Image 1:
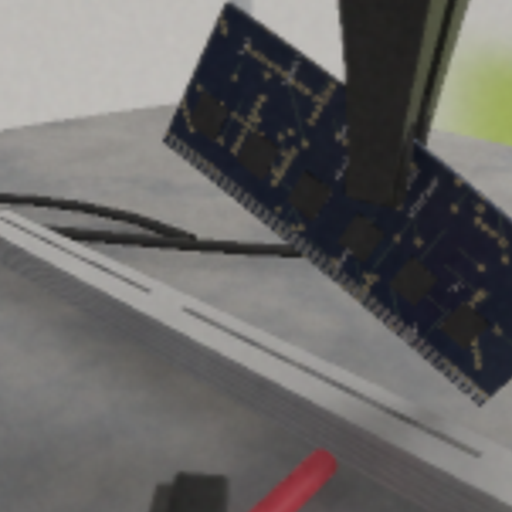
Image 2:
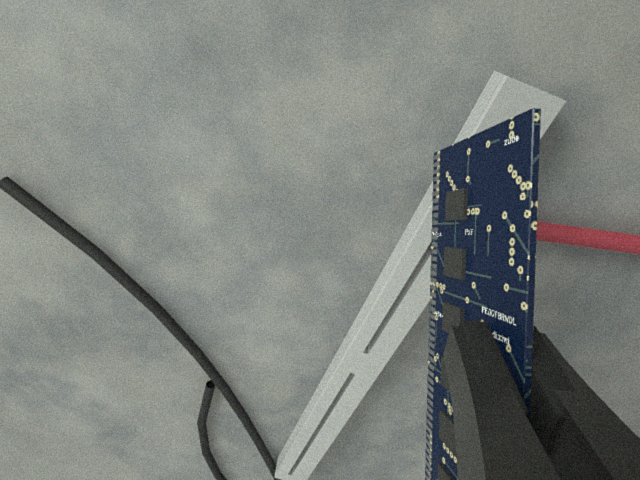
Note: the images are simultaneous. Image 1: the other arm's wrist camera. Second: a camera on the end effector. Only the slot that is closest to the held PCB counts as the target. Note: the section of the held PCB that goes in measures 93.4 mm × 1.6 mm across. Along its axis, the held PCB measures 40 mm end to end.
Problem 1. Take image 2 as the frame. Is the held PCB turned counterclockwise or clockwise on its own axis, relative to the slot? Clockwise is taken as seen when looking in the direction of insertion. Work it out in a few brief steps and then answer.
Across its leading end, its midline runs from (427, 472) to (435, 161)
Matched to the slot, that would run from (383, 469) to (479, 170)
So it's rolled about 17° counterclockwise
Final answer: counterclockwise
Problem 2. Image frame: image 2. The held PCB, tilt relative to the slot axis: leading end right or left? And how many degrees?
left, 21°
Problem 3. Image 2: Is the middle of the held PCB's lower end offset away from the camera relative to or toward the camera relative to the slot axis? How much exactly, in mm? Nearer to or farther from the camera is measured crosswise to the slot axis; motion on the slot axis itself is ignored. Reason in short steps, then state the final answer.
Image 2: leading end at (431, 319), slot at (419, 266)
Image 1: leading end at (320, 268), slot at (310, 371)
Let g be the gap along the axis, d the offset away from image 2's camera, and s the offset to the right in image 2
s ≈ -0.2 mm
In image 2 it looks 15.1 mm out along the axis: 0.6 g + 0.8 d = 15.1
In image 1 it looks 22.8 mm out along the axis: 0.89 g + 0.01 d - 0.46 s = 22.8
Solving: g = 25.5 mm, d = -0.3 mm
Final answer: toward, 0.3 mm
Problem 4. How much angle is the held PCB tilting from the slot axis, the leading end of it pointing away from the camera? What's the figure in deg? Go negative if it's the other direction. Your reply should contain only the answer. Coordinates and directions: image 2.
25
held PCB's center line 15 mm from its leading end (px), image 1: (353, 223)
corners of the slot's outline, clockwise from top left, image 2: (492, 142), (499, 145), (369, 351), (364, 350)
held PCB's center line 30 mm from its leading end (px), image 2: (496, 354)
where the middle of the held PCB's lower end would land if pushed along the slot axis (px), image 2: (418, 266)
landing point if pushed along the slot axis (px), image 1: (310, 370)
